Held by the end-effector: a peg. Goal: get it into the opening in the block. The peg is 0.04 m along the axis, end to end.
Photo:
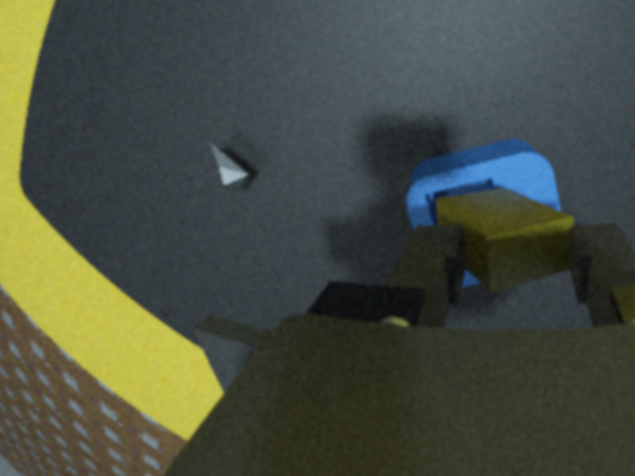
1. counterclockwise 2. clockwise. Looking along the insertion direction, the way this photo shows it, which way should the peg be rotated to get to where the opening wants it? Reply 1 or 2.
1
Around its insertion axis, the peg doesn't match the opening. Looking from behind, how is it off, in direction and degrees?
Clockwise by 11.3°
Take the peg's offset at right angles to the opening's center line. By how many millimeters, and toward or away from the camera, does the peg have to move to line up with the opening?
2.6 mm away from the camera.
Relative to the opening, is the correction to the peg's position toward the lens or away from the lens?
Away from the lens
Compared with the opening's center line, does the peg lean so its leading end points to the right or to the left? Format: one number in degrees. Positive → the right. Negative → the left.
-19.1
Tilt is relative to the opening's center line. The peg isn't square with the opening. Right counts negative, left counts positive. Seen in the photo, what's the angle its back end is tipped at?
-19.1°
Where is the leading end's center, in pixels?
(473, 215)
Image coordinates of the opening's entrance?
(463, 206)
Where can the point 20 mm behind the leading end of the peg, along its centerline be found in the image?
(499, 232)
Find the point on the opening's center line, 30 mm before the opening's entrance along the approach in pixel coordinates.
(469, 237)
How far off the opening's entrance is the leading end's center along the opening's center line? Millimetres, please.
18.4 mm
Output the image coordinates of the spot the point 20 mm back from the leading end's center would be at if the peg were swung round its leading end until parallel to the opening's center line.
(479, 238)
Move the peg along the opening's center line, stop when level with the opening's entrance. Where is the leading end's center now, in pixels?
(469, 198)
